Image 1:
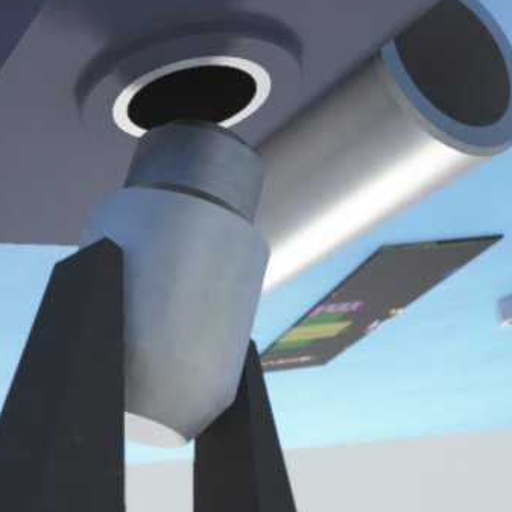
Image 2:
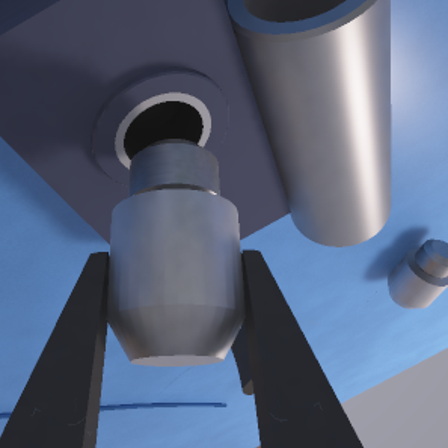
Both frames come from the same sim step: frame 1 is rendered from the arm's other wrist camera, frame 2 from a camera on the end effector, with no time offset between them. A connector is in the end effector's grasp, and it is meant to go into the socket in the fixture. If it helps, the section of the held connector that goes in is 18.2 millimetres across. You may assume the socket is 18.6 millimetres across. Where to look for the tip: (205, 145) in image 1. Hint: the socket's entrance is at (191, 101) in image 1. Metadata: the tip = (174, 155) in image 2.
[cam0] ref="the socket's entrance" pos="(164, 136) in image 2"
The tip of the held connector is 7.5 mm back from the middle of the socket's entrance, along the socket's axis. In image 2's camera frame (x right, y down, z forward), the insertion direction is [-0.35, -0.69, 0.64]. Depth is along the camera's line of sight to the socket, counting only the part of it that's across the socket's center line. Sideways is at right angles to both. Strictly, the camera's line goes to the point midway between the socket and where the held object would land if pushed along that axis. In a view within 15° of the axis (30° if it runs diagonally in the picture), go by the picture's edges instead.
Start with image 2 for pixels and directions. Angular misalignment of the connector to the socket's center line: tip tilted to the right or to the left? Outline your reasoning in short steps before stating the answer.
Tip at (174, 155)
30 mm back along its center line: (176, 298)
If it were straight, that would be at (234, 268)
The difference has a component of 68.2 px to the left
At about 5.73 px/mm, that's 68.2 / 5.73 = 11.9 mm
Its rear end leans asin(11.9 / 30) = 23° that way, so its tip points to the right
Answer: right
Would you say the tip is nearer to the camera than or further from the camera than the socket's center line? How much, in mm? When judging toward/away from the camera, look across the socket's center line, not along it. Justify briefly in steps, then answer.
Image 2: tip at (174, 155), socket at (164, 136)
Image 1: tip at (205, 145), socket at (191, 101)
Let g be the gap along the axis, d the offset away from image 2's camera, and s the offset to the right in image 2
s ≈ -0.1 mm
In image 2 it looks 4.4 mm out along the axis: 0.68 g + 0.73 d = 4.4
In image 1 it looks 0.6 mm across the axis (right is positive): -0.63 d + 0.78 s = 0.6
Solving: g = 7.6 mm, d = -1.1 mm
Answer: nearer, 1.1 mm
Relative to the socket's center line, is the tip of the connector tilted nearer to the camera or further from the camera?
nearer
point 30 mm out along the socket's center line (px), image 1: (234, 302)
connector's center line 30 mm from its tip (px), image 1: (147, 347)
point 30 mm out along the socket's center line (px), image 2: (218, 237)
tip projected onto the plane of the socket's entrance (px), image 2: (162, 133)
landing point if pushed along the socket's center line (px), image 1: (195, 97)
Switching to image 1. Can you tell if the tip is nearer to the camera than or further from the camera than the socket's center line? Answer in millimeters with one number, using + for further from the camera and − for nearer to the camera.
-0.9
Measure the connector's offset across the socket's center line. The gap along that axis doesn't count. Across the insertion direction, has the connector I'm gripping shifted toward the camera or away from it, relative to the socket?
It has shifted toward the camera.
